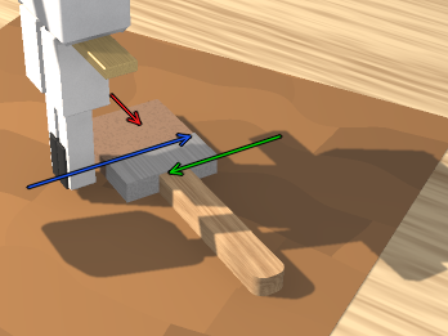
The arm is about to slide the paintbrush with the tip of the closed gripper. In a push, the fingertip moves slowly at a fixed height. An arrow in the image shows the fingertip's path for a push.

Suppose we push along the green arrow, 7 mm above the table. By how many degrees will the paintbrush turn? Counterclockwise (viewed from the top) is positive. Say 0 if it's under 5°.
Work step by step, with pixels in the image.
The push goes from (280, 136) to (170, 172).
In the image, it goes mostly left.
The center of mass is at (168, 174).
The push's line passes through the center of mass.
Pushing left, through the center of mass, slides it with almost no turn.
Answer: 0
